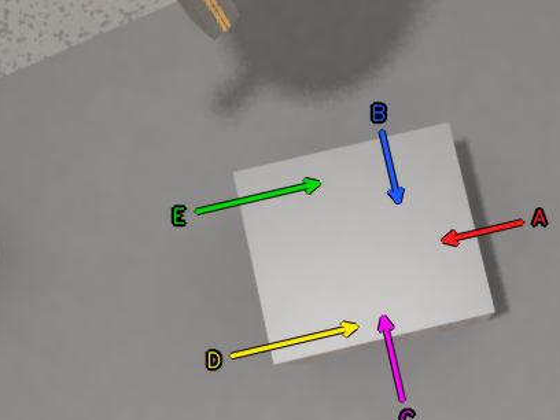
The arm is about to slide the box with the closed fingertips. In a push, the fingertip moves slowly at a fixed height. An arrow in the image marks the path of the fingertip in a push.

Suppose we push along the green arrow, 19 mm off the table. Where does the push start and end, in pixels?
From (197, 211) to (317, 183)

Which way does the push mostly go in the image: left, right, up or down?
right

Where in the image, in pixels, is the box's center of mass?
(369, 252)

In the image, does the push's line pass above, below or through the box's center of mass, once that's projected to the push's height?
Above it

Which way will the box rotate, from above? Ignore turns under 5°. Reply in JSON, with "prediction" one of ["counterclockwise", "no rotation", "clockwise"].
{"prediction": "clockwise"}
